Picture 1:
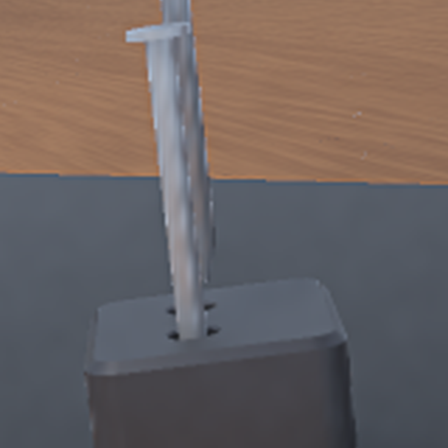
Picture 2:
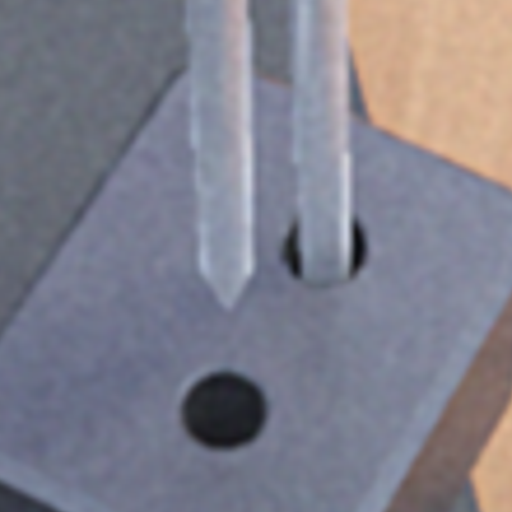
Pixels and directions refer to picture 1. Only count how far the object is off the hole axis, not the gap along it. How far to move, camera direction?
5.2 mm away from the camera.

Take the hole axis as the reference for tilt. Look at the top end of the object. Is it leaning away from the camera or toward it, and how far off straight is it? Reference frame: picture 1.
Toward the camera, 4 degrees

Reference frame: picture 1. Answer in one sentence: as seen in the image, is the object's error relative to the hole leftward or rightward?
Its error is rightward.

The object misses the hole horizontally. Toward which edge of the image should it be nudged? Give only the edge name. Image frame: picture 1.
left

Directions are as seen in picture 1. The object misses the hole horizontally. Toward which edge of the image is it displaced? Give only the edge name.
right
